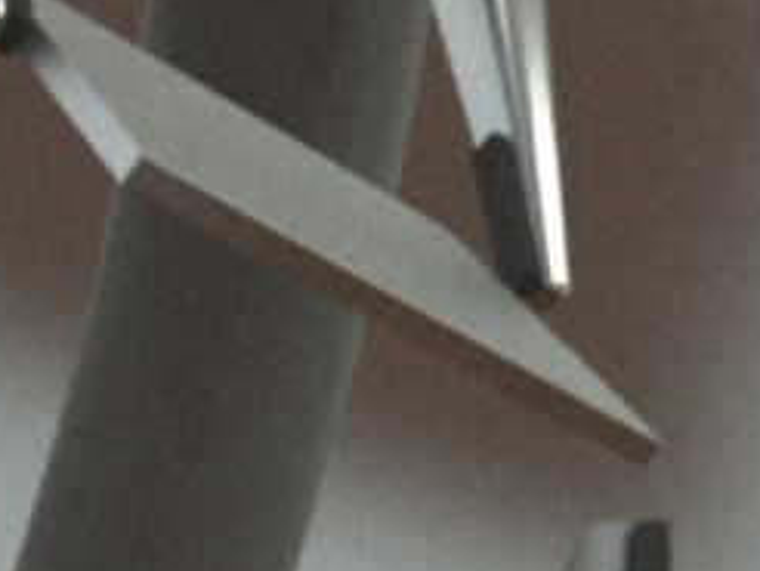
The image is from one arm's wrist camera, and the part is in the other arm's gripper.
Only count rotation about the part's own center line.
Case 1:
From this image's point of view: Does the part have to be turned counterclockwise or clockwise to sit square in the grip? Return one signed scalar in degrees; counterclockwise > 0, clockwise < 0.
3
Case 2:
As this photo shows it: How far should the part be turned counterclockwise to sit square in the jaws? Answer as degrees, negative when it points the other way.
3
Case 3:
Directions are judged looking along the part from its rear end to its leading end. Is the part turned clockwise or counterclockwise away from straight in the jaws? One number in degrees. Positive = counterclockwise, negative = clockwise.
3
